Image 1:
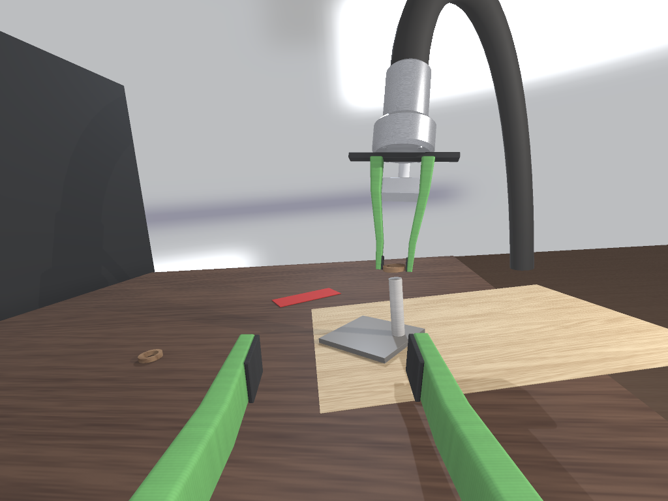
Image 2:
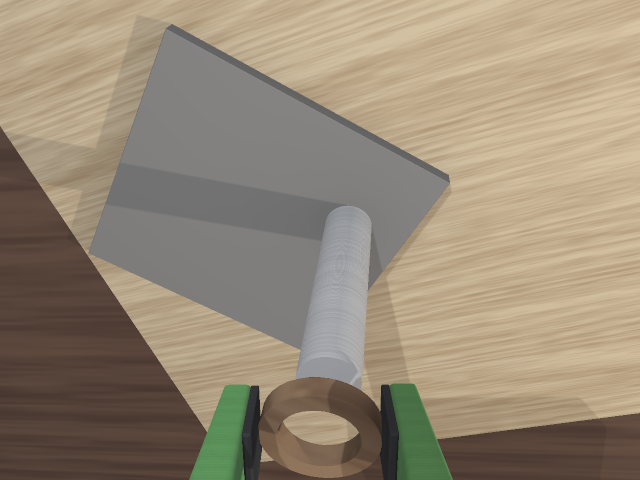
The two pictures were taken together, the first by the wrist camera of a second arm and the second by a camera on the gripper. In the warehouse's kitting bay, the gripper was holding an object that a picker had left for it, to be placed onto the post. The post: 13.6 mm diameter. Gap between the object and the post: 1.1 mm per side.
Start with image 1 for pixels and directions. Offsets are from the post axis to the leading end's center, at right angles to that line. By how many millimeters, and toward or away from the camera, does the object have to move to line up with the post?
0.7 mm away from the camera.
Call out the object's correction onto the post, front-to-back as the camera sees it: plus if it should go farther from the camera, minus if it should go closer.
+0.7 mm
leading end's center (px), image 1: (394, 270)
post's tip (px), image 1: (395, 278)
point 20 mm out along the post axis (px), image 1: (394, 259)
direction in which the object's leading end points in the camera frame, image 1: [0.08, 0.99, 0.14]
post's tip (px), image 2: (328, 381)
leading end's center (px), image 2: (321, 418)
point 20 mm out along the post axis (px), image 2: (317, 467)
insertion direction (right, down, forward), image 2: [0.11, -0.55, 0.83]
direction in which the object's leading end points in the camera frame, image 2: [0.11, -0.54, 0.83]
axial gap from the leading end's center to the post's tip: 8.9 mm
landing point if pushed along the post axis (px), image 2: (326, 383)
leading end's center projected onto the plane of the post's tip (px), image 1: (394, 278)
